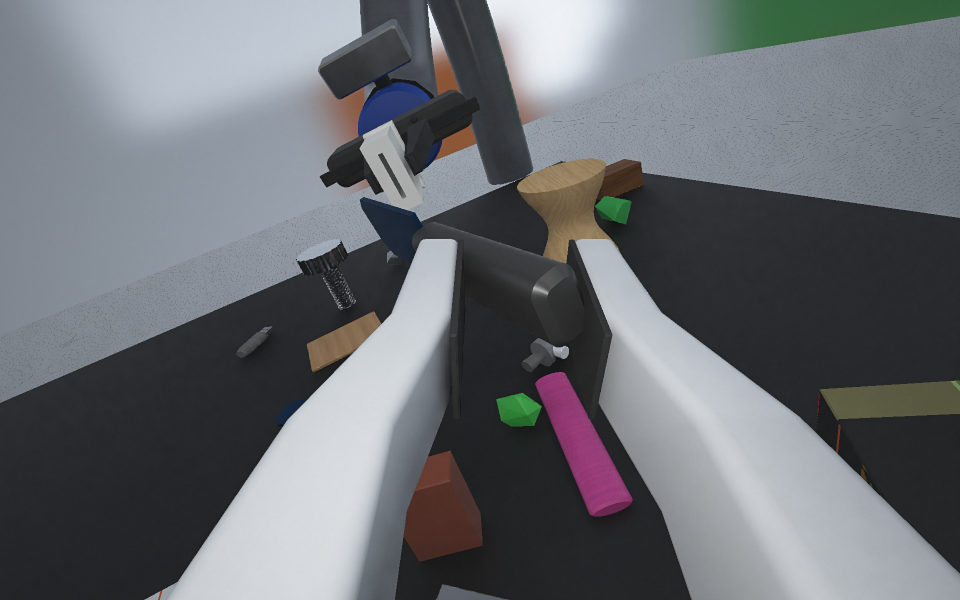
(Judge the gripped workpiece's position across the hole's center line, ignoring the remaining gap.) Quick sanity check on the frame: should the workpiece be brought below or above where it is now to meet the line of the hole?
Above
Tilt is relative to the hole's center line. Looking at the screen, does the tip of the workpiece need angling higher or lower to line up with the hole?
Higher
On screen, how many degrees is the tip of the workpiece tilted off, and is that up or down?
8°, down
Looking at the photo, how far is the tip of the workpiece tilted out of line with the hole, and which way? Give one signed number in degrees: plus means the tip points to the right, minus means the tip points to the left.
-24°
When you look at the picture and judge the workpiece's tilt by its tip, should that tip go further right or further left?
The tip should go further right.
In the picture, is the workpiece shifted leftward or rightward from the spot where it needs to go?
It's shifted leftward.
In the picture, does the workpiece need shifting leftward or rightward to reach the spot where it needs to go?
It needs shifting rightward.
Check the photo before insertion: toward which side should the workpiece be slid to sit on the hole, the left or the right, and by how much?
The right, 5.1 mm
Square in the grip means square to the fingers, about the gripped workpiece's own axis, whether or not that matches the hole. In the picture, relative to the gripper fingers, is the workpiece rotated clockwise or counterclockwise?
It's rotated counterclockwise.
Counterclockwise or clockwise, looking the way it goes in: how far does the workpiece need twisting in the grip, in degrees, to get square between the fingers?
clockwise, 28 degrees
